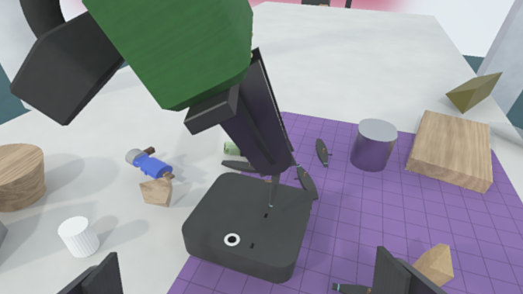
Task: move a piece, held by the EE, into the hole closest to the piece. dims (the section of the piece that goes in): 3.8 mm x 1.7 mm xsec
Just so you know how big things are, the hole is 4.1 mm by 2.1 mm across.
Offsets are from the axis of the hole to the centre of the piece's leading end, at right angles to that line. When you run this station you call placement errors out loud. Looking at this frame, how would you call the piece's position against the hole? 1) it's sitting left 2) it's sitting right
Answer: 2
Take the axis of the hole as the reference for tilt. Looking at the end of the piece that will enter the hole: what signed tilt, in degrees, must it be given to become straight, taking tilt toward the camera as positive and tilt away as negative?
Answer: -18°
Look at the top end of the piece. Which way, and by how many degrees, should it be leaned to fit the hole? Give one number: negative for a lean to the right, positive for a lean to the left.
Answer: +5°
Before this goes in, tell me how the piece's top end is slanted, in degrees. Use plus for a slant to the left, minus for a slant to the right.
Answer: -5°
